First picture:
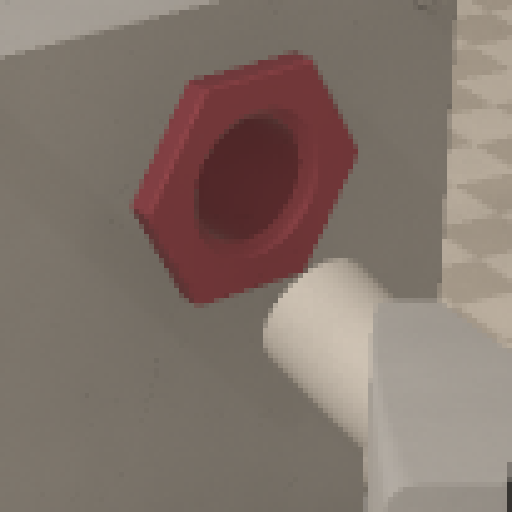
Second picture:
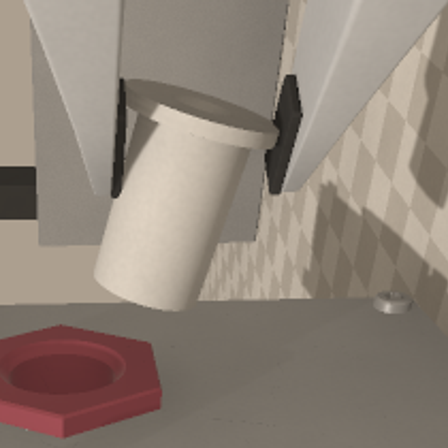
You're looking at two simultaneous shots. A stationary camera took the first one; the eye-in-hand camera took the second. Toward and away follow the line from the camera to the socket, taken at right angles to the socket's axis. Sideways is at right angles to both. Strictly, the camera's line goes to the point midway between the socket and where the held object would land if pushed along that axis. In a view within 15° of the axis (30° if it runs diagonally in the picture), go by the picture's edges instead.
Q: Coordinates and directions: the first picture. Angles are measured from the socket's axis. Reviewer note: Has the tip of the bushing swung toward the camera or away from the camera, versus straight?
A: The tip has swung 9° toward the camera.
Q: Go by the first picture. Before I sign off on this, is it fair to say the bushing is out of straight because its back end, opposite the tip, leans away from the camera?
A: Yes
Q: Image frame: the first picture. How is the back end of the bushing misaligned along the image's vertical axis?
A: Tilted down
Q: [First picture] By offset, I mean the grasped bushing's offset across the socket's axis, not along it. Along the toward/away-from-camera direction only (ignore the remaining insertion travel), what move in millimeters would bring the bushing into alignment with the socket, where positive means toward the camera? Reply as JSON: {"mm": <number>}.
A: {"mm": 7.1}
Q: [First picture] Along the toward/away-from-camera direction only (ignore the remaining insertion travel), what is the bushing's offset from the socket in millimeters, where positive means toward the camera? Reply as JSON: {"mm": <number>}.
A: {"mm": -7.1}
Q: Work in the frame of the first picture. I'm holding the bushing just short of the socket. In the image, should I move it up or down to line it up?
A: up
